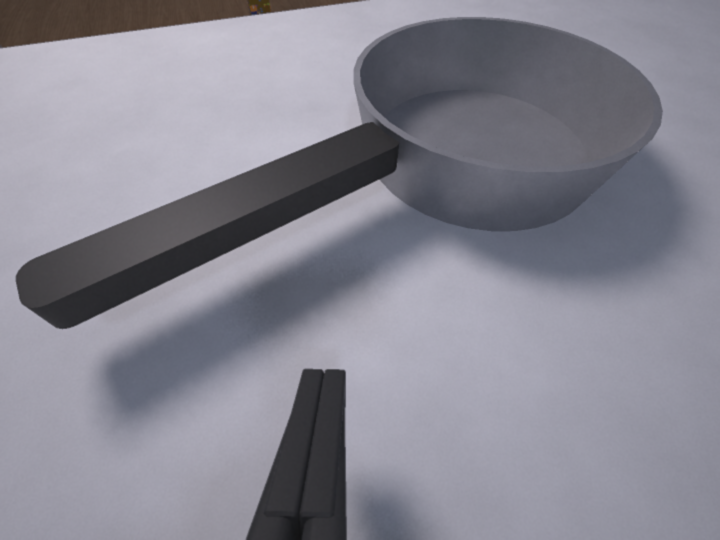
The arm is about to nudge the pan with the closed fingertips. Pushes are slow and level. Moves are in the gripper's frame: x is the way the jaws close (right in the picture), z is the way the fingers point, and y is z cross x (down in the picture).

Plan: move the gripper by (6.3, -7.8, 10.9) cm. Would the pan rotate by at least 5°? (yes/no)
no

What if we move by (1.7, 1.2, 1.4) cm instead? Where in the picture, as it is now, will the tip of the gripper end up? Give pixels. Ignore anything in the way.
(380, 396)

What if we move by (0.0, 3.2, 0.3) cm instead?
(327, 467)

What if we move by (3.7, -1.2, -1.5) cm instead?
(470, 392)

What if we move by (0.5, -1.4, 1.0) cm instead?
(342, 330)
